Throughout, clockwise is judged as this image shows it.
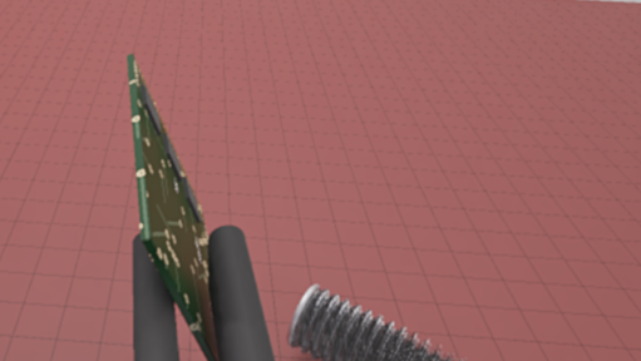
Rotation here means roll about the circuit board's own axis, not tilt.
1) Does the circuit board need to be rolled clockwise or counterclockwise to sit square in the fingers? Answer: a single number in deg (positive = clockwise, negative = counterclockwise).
+18
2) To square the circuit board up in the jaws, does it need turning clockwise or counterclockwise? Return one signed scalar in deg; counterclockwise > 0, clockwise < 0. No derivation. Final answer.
-18
